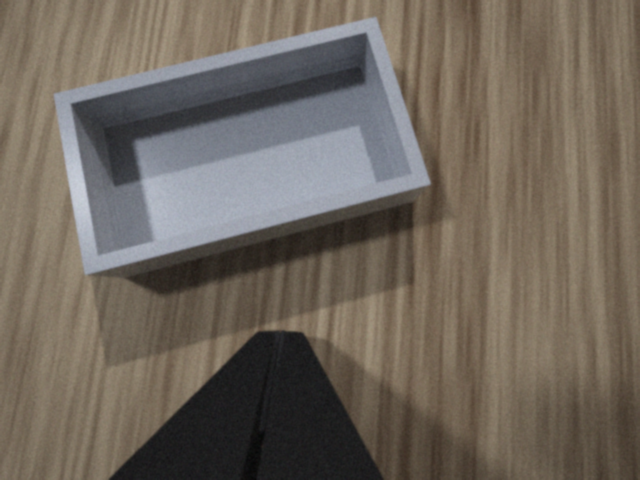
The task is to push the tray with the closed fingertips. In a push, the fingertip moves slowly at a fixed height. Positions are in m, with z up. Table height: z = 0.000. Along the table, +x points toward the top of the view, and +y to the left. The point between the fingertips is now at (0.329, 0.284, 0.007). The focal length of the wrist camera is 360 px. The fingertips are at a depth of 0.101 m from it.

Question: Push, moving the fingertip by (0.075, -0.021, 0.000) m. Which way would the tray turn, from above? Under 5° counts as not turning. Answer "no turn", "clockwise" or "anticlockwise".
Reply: anticlockwise

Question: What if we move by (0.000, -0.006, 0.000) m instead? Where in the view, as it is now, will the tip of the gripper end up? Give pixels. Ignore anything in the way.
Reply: (302, 335)

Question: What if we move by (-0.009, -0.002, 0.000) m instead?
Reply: (286, 369)
